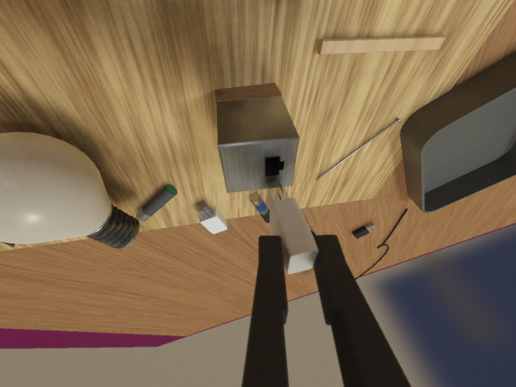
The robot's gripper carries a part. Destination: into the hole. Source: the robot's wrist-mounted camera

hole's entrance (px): (272, 166)
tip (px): (272, 189)
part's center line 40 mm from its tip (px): (300, 258)
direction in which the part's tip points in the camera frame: [-0.23, -0.72, 0.66]
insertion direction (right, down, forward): [-0.12, -0.76, 0.64]
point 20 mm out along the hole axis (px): (280, 197)
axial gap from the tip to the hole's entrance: 3 mm
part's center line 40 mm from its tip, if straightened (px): (289, 262)
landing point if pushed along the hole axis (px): (271, 184)
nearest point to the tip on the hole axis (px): (273, 171)

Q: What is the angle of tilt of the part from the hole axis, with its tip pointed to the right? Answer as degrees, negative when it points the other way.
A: -7

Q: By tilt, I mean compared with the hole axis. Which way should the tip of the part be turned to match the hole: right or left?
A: Right

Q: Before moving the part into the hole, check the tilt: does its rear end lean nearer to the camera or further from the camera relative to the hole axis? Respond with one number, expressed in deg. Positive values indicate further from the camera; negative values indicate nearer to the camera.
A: -1

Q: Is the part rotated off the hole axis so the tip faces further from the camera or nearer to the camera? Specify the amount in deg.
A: further, 1°

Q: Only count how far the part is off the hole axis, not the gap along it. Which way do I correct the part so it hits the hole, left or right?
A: right

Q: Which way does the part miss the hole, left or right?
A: left

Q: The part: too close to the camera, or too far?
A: Too far

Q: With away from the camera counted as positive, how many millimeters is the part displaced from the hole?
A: 12 mm
